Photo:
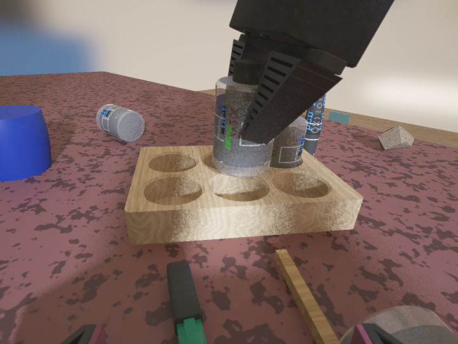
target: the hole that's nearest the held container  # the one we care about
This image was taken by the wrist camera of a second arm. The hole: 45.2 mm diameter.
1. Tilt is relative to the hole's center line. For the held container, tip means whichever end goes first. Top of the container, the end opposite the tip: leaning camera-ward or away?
Camera-ward

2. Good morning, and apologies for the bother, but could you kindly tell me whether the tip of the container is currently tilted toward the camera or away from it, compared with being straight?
Away
